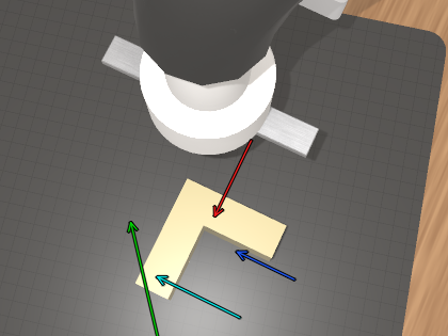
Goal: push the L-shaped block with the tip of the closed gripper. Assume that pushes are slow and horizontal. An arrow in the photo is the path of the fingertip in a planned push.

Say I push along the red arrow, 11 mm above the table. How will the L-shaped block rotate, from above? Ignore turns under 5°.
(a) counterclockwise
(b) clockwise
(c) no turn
c
